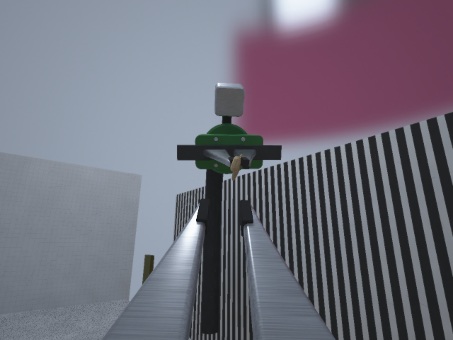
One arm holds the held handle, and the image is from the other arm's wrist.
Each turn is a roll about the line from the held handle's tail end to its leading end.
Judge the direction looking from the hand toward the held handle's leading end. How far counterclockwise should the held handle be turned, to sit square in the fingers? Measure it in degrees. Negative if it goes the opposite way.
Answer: -20
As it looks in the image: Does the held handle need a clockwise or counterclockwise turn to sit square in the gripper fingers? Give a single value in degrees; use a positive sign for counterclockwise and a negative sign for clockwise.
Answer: +20
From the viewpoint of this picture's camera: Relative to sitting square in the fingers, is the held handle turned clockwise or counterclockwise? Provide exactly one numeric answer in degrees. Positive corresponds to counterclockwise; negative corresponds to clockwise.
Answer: -20
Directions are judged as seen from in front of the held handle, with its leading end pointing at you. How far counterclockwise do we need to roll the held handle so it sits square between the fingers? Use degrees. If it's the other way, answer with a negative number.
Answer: +20
